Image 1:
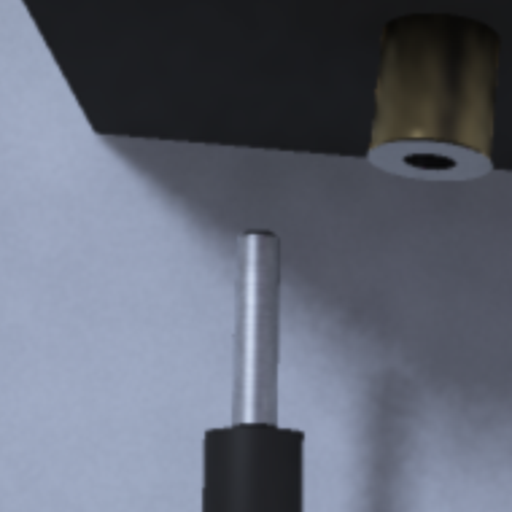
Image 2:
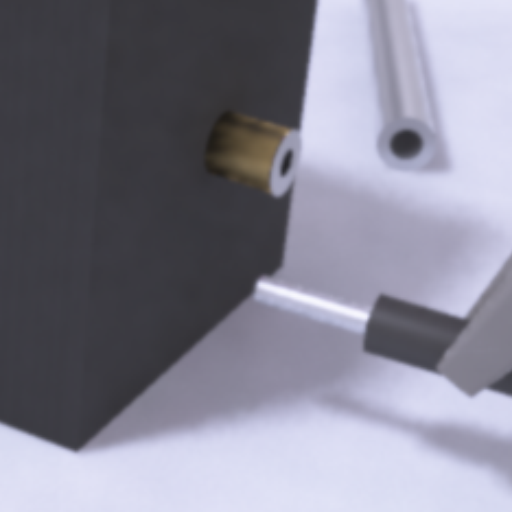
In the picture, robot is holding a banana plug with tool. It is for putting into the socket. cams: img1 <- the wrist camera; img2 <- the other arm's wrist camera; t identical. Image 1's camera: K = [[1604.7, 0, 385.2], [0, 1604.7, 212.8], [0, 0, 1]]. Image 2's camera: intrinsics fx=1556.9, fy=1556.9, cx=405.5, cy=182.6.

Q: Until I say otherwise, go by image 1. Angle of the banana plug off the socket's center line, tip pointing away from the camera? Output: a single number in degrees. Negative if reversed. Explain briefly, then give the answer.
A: If it were straight, the banana plug would be seen about 76° from end-on
It's seen about 76° from end-on
Its rear end leans 76 - 76 = 0°
Answer: 0

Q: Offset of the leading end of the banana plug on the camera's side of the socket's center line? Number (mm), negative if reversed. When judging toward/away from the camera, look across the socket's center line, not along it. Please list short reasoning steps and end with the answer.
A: Image 1: tip at (258, 233), socket at (429, 161)
Image 2: tip at (256, 287), socket at (286, 163)
Let g be the gap along the axis, d the offset away from image 1's camera, and s the offset to the right in image 1
s ≈ -14.1 mm
In image 1 it looks 7.9 mm out along the axis: 0.95 g + 0.3 d + 0.02 s = 7.9
In image 2 it looks 18.5 mm across the axis (down is positive): 0.92 d - 0.4 s = 18.5
Solving: g = 4.2 mm, d = 14.0 mm
Answer: -14.0

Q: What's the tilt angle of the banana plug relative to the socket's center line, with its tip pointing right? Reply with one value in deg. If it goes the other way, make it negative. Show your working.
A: Tip at (258, 233)
20 mm back along its center line: (253, 455)
If it were straight, that would be at (232, 454)
The difference has a component of 21.6 px right
At about 11.48 px/mm, that's 21.6 / 11.48 = 1.9 mm
Its rear end leans asin(1.9 / 20) = 5° that way, so its tip points left
Answer: -5
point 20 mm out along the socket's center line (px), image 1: (408, 399)
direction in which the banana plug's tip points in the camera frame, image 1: [0.00, -0.97, 0.25]
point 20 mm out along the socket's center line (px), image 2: (408, 201)
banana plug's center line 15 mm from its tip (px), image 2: (353, 316)
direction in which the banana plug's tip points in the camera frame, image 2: [-0.95, -0.27, 0.18]
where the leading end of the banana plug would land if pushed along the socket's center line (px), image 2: (231, 279)
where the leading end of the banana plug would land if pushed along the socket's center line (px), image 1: (263, 190)
